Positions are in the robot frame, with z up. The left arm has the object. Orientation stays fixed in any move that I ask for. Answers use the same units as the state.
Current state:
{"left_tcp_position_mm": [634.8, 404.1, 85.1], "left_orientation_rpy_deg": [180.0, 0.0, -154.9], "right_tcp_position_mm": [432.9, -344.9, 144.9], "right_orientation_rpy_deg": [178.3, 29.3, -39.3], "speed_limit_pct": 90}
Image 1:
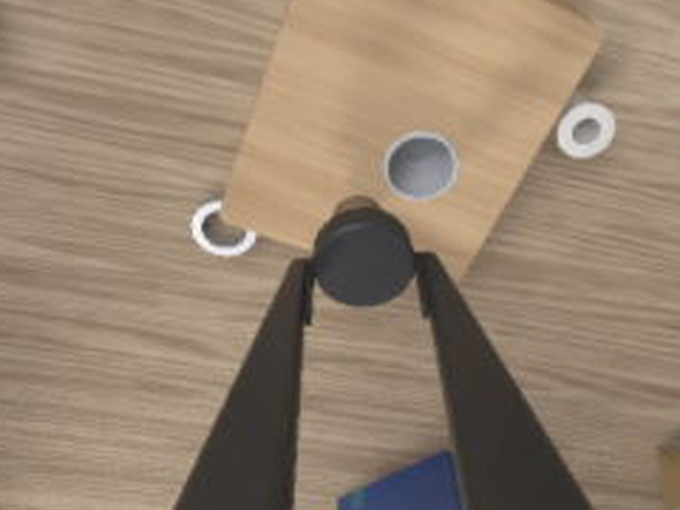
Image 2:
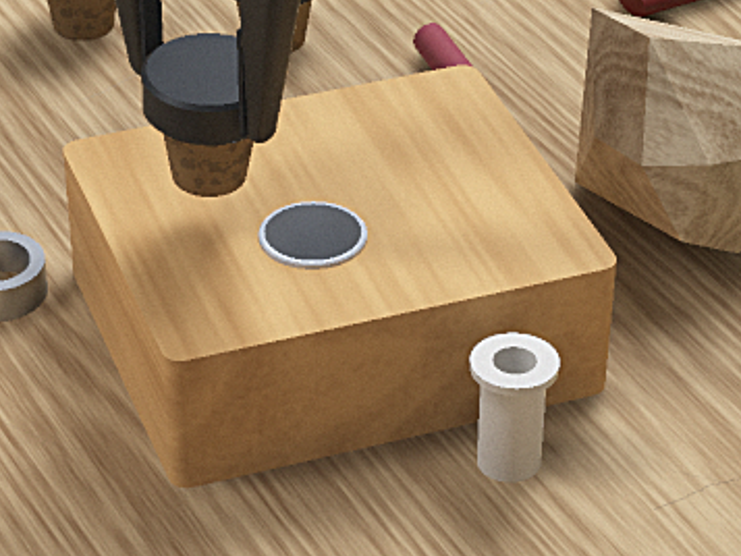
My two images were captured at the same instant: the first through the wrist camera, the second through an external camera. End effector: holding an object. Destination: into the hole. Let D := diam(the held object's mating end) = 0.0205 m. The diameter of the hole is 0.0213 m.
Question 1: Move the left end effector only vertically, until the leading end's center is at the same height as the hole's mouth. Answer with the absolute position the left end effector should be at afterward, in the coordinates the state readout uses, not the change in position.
[634.8, 404.1, 74.8]
